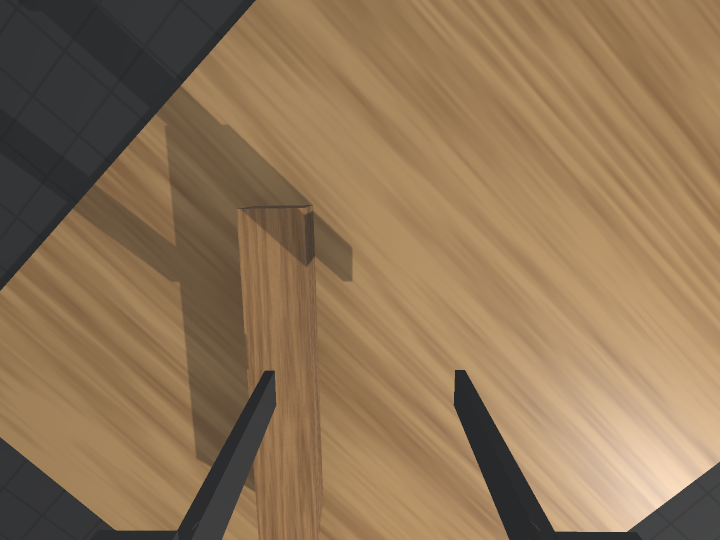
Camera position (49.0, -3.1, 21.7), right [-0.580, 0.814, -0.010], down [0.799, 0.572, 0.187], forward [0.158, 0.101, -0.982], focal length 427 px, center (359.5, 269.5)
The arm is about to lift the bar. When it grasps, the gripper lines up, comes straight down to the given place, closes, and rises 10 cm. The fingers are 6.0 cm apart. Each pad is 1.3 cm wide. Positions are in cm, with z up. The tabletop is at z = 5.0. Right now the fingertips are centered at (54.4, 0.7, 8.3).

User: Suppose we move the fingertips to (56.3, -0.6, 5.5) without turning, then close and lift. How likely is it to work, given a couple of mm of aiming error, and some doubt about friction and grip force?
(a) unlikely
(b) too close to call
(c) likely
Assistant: c

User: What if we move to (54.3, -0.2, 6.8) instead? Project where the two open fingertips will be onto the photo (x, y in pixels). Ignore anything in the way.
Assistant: (265, 353) and (427, 353)

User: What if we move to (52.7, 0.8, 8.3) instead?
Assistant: (305, 351) and (486, 351)
